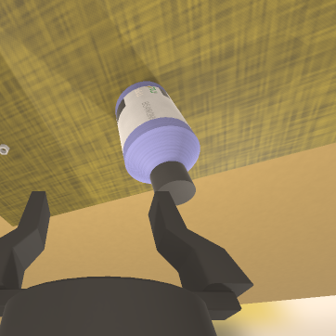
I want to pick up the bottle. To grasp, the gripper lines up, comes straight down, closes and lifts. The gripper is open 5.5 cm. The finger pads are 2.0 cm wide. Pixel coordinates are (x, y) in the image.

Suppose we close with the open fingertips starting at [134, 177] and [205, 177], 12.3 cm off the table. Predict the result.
It's held firmly, and lifts cleanly.
